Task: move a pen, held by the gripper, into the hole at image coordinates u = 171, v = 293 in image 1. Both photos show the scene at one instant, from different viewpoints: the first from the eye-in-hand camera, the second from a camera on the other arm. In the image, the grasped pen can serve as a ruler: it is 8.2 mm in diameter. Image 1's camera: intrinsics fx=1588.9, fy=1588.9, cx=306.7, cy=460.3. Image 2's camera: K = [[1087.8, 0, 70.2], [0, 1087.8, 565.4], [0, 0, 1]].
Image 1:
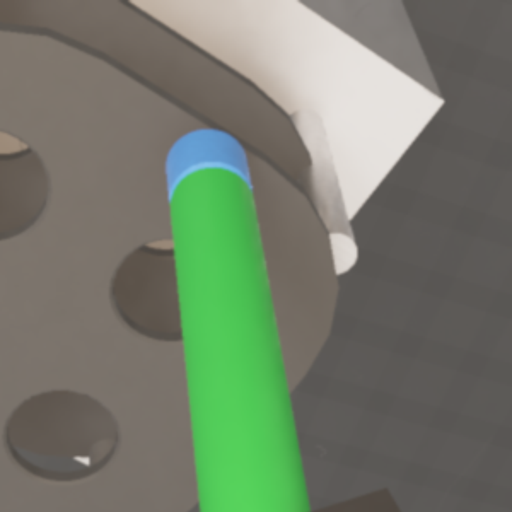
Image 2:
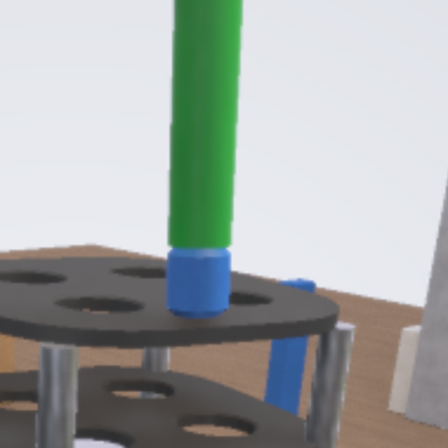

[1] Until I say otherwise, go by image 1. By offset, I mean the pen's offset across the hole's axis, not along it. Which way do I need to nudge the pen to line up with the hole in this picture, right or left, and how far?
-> Left, 5 mm
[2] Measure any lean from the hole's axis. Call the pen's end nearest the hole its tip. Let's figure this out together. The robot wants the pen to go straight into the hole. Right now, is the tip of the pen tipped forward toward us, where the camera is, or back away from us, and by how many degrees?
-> Forward toward us, 3 degrees.
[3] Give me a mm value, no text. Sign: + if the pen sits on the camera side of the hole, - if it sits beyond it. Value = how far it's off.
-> 16
